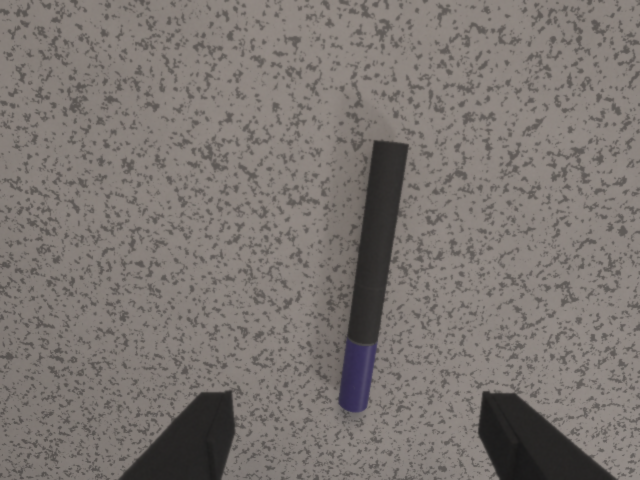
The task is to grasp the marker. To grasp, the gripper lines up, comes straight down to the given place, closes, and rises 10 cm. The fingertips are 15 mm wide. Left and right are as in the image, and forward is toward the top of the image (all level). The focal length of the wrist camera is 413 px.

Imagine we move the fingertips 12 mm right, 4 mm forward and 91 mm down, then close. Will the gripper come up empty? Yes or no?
No

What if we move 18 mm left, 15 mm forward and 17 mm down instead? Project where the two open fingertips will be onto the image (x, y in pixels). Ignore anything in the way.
(191, 338) and (413, 338)

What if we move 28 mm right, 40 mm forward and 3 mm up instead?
(326, 296) and (607, 295)

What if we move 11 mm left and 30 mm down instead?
(223, 355) and (421, 355)
